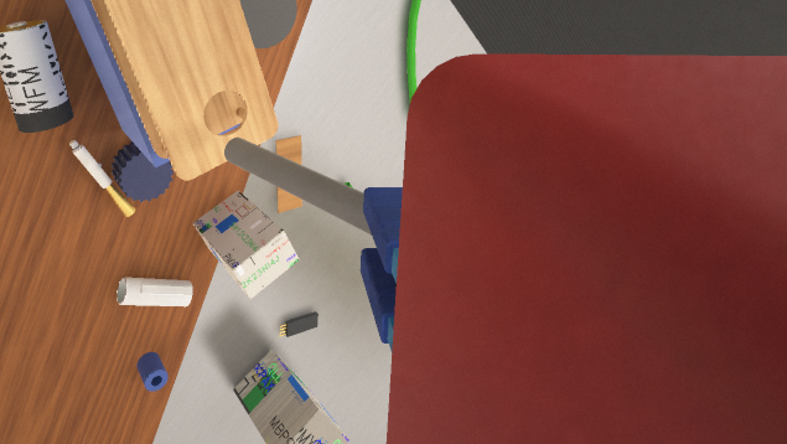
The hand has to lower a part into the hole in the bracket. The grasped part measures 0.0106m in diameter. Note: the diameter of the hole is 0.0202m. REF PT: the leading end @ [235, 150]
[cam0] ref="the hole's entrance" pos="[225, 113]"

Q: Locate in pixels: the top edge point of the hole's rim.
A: [225, 90]
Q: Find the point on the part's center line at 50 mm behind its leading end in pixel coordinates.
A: [320, 191]
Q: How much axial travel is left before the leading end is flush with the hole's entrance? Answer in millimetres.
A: 19.9 mm
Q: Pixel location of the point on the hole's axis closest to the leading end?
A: [245, 125]
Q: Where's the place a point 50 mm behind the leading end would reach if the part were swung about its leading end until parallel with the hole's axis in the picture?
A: [298, 196]
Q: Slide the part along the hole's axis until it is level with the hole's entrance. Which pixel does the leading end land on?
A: [216, 136]
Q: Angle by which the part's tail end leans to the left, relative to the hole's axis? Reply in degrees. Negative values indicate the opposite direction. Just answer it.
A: -11
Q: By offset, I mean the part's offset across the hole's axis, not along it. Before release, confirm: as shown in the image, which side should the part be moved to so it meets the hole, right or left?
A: Right
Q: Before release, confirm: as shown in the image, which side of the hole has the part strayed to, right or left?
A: Left
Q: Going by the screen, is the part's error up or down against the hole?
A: The error is down on the screen.
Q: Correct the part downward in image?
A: No
